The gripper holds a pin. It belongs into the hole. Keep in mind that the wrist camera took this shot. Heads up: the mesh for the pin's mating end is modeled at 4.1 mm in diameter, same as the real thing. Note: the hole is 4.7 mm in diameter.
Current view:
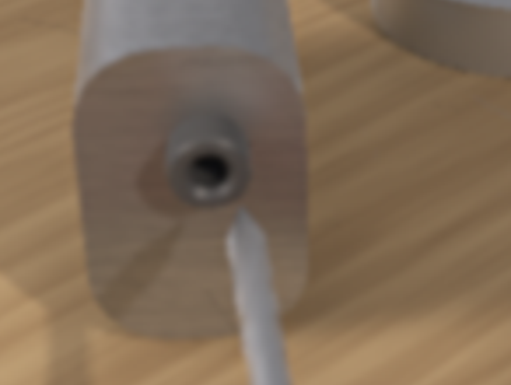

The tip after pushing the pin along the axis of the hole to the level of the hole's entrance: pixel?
(239, 190)
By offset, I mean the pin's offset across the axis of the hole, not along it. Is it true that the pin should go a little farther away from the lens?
No
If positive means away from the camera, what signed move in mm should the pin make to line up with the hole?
-2.2 mm
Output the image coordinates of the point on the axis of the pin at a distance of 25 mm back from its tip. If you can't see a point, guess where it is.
(265, 350)
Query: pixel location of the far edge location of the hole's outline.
(210, 193)
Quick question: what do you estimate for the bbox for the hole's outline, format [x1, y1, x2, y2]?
[189, 158, 229, 193]
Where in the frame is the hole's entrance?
(209, 176)
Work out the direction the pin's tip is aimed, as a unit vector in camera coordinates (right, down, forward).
[-0.13, -0.51, 0.85]
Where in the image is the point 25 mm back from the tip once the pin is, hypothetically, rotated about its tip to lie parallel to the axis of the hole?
(252, 351)
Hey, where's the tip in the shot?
(241, 209)
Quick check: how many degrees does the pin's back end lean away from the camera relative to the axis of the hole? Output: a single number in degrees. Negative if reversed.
0
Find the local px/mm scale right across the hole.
8.8
